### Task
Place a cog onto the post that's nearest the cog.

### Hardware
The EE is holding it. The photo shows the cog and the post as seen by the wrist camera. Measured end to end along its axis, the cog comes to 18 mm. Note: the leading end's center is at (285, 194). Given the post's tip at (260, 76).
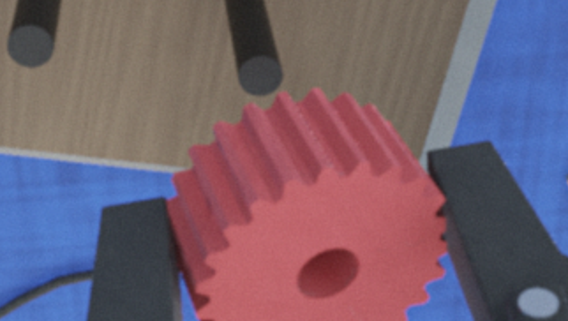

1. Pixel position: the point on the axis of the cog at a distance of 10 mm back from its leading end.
(308, 236)

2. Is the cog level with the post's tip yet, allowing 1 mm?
no

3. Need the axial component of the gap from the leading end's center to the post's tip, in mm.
44.3 mm

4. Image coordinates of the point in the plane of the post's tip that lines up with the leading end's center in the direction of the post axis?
(257, 62)

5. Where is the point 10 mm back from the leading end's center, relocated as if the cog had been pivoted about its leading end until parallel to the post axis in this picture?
(293, 232)

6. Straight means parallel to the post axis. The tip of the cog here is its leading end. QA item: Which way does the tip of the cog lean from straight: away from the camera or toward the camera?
The tip leans 8° toward the camera.

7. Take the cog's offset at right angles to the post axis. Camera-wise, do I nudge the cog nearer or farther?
farther

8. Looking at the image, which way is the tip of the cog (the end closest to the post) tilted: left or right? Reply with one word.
left
